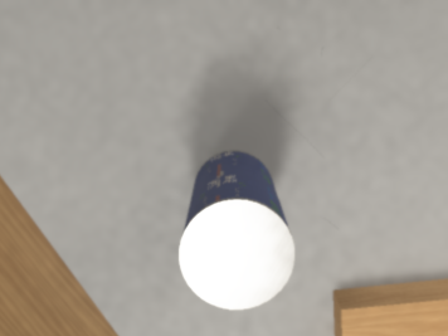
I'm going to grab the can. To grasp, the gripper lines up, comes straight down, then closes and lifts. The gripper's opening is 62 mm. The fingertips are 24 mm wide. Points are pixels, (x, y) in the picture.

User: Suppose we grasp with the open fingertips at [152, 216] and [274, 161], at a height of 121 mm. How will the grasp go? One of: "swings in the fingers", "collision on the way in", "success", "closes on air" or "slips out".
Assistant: slips out
